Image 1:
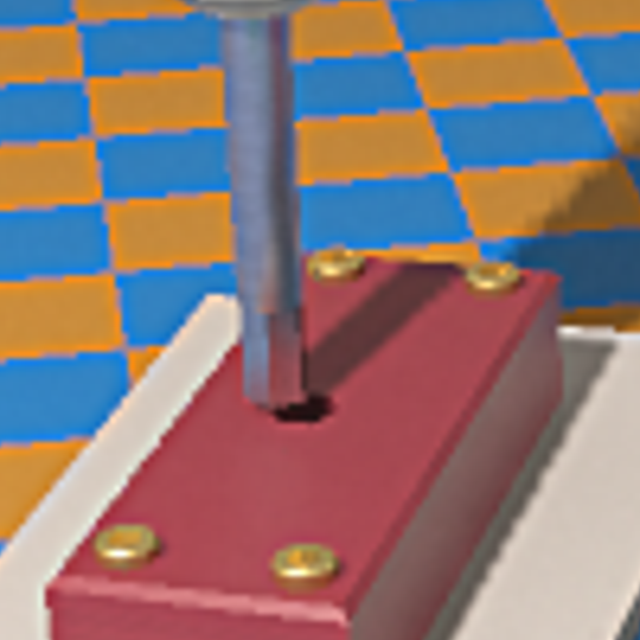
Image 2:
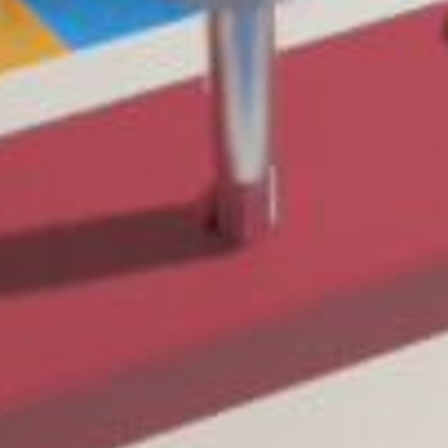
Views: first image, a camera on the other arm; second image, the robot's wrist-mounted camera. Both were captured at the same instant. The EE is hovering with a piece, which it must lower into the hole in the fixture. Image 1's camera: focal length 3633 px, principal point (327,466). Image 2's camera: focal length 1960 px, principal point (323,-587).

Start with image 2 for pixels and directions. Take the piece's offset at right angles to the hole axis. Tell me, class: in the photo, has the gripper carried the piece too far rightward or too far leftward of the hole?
It has carried it too far rightward.
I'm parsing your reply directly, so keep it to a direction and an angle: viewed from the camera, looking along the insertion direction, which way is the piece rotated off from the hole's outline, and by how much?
clockwise 20°
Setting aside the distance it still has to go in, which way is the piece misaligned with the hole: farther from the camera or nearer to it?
Nearer
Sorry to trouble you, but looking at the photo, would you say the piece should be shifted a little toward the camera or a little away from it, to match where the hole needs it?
away
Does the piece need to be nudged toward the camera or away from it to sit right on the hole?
Away from it
